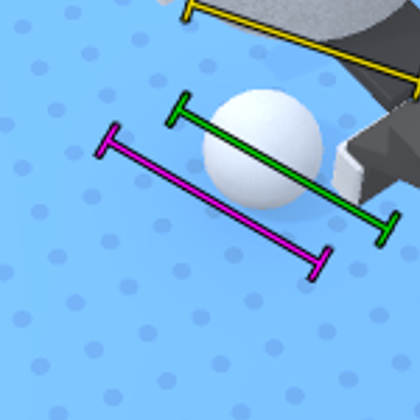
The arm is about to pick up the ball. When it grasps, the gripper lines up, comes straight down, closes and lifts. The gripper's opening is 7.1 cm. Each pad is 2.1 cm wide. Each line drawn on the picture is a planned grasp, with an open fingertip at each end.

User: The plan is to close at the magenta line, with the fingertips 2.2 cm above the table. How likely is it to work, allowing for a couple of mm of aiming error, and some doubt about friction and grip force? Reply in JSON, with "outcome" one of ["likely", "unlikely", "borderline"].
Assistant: {"outcome": "unlikely"}
